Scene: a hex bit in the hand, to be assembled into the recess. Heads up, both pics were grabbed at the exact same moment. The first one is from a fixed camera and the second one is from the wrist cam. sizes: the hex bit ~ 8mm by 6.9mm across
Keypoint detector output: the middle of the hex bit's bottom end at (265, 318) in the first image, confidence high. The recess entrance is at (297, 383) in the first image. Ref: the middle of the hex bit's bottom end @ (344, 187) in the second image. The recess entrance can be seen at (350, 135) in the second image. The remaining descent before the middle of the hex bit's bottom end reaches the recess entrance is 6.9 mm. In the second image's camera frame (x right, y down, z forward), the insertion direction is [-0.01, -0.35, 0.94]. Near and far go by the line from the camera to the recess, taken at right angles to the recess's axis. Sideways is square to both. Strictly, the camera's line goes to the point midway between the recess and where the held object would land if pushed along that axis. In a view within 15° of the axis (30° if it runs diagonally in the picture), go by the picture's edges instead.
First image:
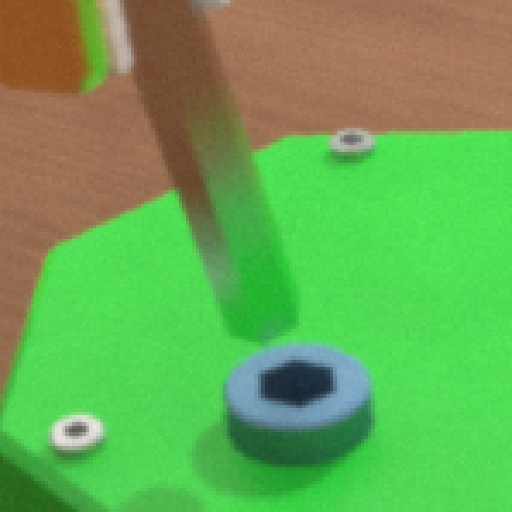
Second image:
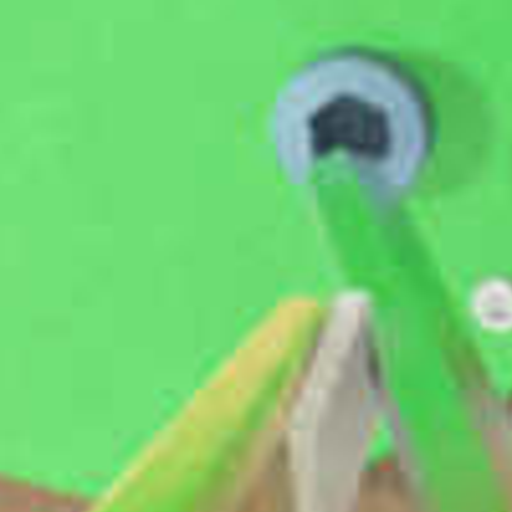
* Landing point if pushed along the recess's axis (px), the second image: (357, 164)
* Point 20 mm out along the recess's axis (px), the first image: (282, 203)
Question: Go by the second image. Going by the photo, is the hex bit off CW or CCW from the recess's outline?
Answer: It's off 6° CW.
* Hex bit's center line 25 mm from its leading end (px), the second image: (386, 282)
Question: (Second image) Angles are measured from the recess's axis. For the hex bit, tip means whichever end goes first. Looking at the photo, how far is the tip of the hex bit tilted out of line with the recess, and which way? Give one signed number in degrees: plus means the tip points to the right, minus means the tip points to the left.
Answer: -15°
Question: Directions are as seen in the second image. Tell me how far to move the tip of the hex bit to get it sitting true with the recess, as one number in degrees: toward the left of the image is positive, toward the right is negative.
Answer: -15°
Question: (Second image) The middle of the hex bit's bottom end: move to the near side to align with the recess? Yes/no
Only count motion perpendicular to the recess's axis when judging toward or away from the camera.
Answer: Yes
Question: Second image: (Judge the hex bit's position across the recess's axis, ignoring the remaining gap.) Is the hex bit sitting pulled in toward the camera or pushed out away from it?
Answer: Pushed out away from the camera, 2.0 mm.
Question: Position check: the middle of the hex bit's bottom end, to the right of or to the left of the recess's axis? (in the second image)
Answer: Right
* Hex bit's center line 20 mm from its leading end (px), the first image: (213, 170)
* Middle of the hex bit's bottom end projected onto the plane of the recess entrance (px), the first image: (270, 378)
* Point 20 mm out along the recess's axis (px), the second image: (309, 203)
